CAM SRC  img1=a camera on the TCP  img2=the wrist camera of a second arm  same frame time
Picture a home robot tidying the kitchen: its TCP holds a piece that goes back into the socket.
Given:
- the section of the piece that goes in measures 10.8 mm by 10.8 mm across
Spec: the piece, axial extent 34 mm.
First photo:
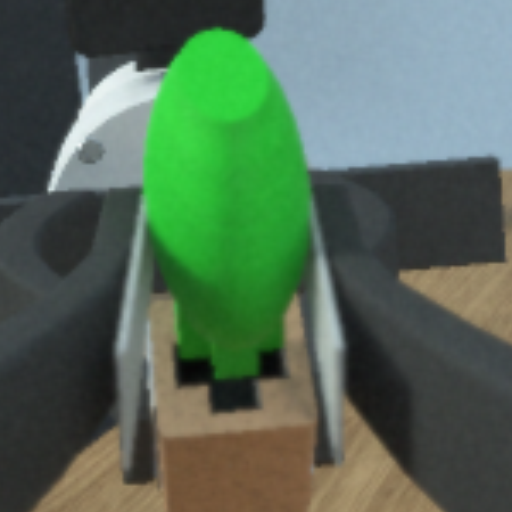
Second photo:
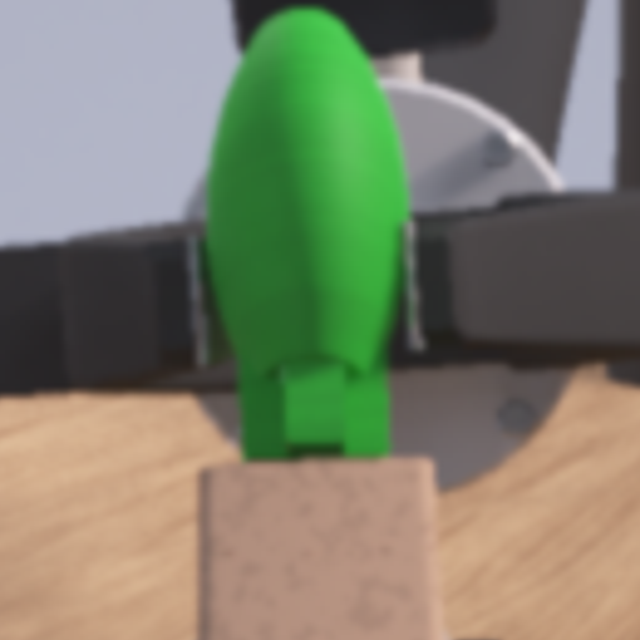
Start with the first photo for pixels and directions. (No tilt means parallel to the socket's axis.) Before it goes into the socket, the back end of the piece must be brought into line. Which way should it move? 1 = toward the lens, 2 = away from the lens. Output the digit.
1

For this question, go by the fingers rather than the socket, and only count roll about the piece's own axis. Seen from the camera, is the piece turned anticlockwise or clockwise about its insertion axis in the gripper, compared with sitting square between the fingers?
Anticlockwise
